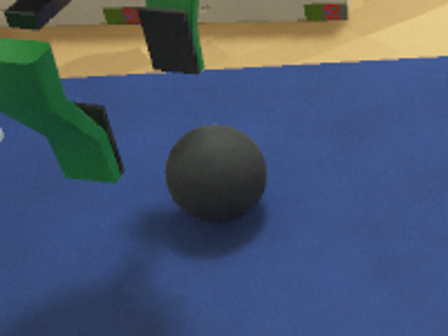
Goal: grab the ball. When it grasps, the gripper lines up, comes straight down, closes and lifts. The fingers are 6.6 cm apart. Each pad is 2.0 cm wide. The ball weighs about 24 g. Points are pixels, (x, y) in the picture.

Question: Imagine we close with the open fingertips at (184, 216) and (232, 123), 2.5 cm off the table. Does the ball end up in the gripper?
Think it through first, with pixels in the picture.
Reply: Way in: clear.
The fingers overlap it by 1.7 cm from their tips.
Width at the pads: 4.0 cm
Once gripped, the pads press on it about 10° from head-on.
Weight: about 24 g
Center of mass: (216, 173), 0.2 cm horizontally from the middle of where it's gripped
The pads can hold that.
Answer: Yes
